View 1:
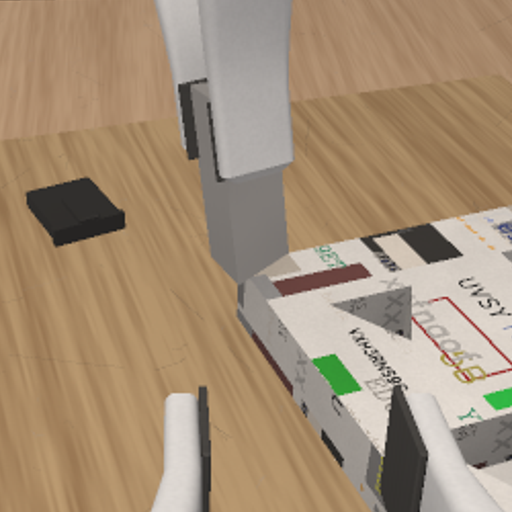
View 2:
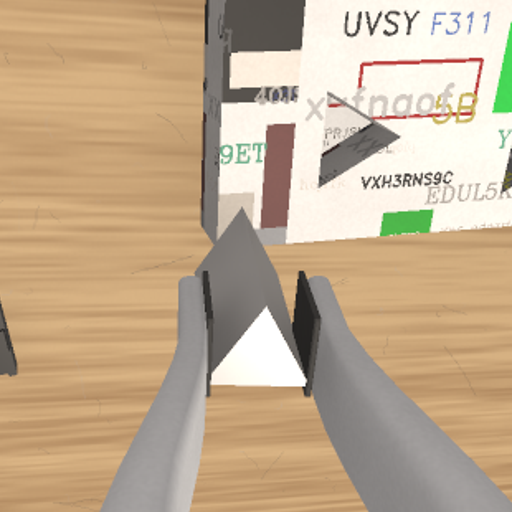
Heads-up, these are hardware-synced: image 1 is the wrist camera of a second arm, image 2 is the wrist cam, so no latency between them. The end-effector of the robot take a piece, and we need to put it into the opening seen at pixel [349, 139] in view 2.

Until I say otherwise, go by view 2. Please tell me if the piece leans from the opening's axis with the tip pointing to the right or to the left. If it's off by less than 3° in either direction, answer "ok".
right
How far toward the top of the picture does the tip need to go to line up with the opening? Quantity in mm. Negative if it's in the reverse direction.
22.6
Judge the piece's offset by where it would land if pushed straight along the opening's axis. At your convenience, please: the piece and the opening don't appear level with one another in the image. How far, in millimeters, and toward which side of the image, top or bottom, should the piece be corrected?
Toward the top, 22.6 mm
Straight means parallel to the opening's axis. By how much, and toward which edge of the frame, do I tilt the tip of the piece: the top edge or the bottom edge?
4° toward the bottom edge
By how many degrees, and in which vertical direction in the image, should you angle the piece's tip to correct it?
4° down
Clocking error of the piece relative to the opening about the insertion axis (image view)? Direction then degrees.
CW 32 deg
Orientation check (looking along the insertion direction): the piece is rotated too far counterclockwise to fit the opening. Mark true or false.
False
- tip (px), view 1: (245,264)
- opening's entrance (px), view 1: (383,309)
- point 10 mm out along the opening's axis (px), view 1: (389,270)
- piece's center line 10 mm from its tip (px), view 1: (241,223)
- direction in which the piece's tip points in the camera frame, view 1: [0.14, 0.82, 0.55]
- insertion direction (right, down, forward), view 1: [0.01, 0.74, 0.68]
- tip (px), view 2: (238,251)
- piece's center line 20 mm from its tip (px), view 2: (247,299)
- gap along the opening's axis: 2.3 mm
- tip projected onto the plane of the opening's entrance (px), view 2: (235,247)
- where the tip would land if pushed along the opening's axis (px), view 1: (245,272)
